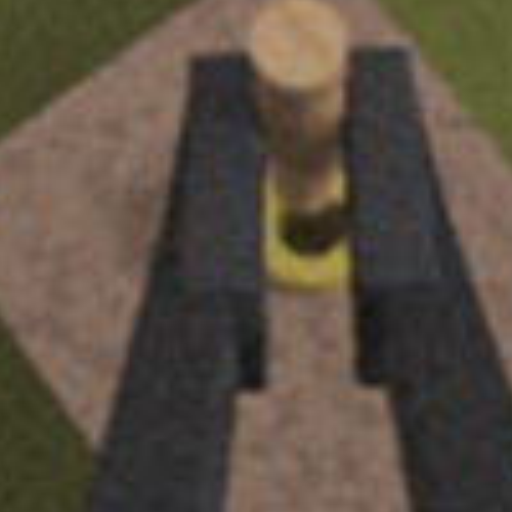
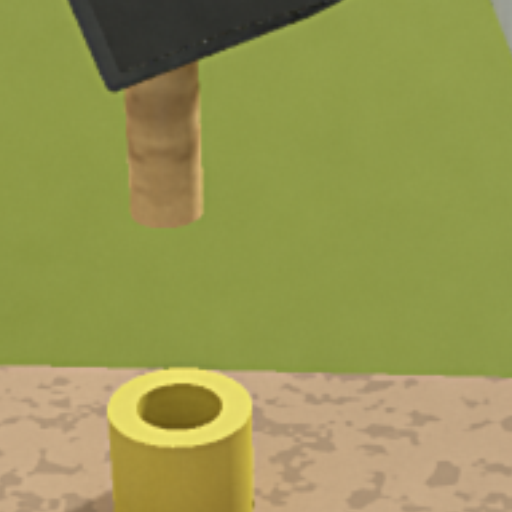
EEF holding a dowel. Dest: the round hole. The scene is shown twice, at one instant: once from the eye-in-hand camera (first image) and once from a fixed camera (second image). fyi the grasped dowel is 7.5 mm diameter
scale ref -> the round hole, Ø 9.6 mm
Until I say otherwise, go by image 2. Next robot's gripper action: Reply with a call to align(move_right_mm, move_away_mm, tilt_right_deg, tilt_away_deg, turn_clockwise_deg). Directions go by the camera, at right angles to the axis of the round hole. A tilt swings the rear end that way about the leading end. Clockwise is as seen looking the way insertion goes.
align(0.5, 0.5, 0, 0, 0)
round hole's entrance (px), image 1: (311, 223)
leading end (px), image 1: (303, 181)
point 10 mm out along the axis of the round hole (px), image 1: (310, 207)
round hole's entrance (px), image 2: (179, 406)
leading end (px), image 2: (166, 211)
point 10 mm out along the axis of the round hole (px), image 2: (176, 328)
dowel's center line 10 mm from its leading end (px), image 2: (163, 123)
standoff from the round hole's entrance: 24.5 mm
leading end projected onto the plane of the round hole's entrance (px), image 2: (175, 409)
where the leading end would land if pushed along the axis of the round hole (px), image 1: (305, 223)
